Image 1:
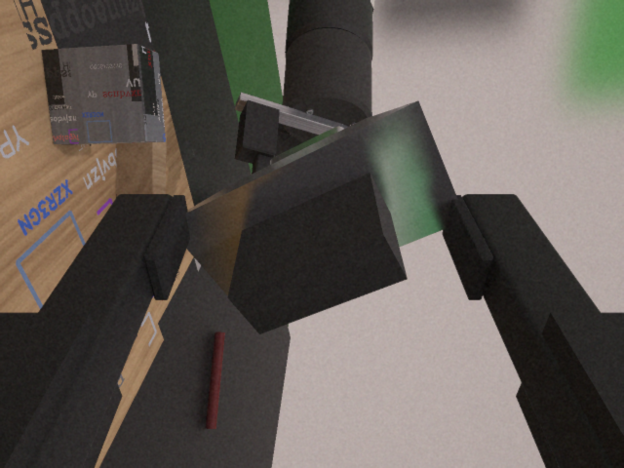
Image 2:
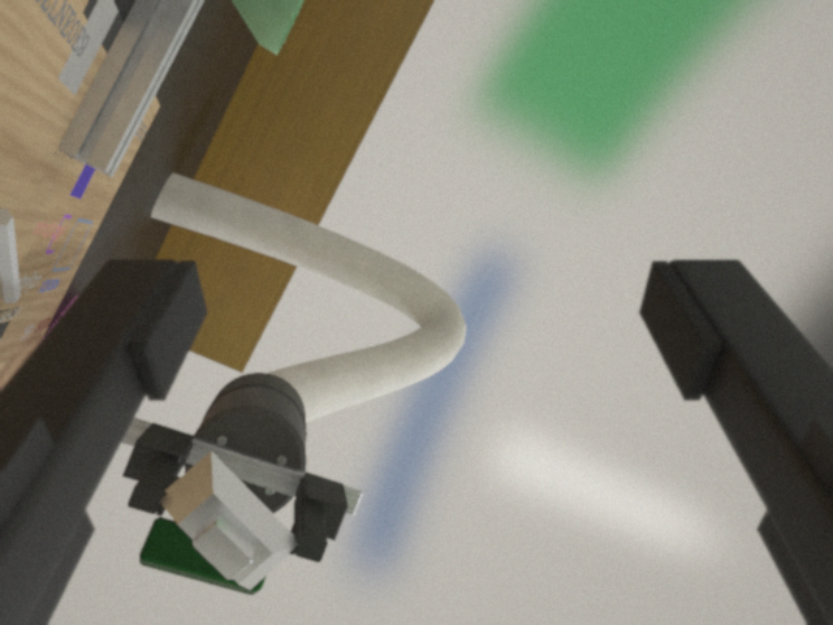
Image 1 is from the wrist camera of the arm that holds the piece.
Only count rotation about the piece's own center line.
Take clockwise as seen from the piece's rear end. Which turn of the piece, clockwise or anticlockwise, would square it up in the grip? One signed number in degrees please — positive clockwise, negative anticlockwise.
+28

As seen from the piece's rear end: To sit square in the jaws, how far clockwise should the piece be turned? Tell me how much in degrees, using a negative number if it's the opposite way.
+28
